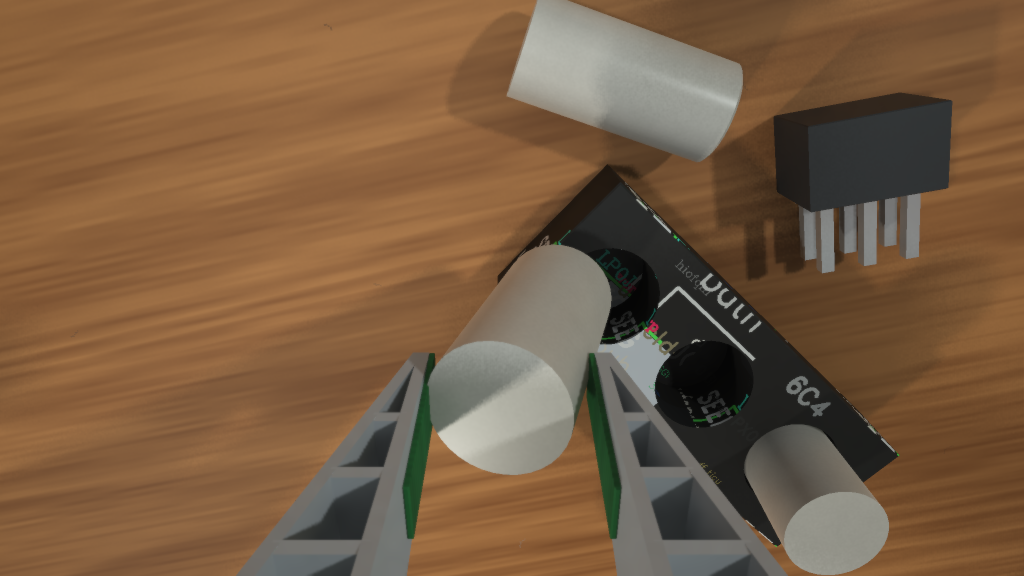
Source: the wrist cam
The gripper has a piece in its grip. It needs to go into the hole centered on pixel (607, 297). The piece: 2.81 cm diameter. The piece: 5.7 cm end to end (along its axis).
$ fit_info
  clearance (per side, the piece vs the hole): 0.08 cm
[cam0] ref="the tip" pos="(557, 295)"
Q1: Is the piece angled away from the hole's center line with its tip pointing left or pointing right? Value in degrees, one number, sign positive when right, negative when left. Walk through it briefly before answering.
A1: Tip at (557, 295)
50 mm back along its center line: (508, 390)
If it were straight, that would be at (574, 390)
The difference has a component of 64.1 px left
At about 5.21 px/mm, that's 64.1 / 5.21 = 12.3 mm
Its tail end leans asin(12.3 / 50) = 14° that way, so its tip points right
Final answer: 14
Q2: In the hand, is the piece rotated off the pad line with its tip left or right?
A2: right
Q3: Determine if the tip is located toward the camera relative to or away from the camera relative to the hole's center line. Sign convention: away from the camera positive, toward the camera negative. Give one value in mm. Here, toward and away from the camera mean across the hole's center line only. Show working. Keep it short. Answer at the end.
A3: Tip at (557, 295), hole at (607, 297)
Gap along the axis ≈ 15.7 mm
Pushed straight in, it lands at (554, 274)
Its miss has a component of 36.3 px toward the camera
Scale that way ≈ 3.29 px/mm
Offset = 36.3 / 3.29 = 11.0 mm
Final answer: -11.0
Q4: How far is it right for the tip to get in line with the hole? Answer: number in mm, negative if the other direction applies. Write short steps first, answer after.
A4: Tip at (557, 295), hole at (607, 297)
Gap along the axis ≈ 15.7 mm
Pushed straight in, it lands at (554, 274)
Its miss has a component of 45.9 px left
Scale that way ≈ 3.55 px/mm
Offset = 45.9 / 3.55 = 12.9 mm
Final answer: 12.9
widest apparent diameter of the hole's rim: 104 px
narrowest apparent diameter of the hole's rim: 95 px
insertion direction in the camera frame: [0.00, -0.35, 0.94]
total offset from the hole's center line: 17.0 mm
